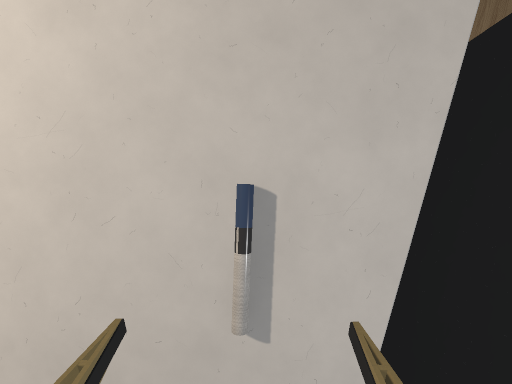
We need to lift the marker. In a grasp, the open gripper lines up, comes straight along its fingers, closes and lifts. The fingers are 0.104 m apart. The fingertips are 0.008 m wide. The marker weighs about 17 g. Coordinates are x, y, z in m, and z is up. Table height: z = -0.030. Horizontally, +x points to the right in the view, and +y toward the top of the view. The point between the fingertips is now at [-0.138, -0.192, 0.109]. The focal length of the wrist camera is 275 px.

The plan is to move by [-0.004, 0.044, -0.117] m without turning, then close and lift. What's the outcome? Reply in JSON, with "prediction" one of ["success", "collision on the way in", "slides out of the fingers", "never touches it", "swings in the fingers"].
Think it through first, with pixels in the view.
Open fingertips: [184, 208] and [301, 209]
Their height above the table: 0.022 m
Way in: clear.
Between the pads: nothing. They close 0.005 m short of it.
Answer: {"prediction": "never touches it"}
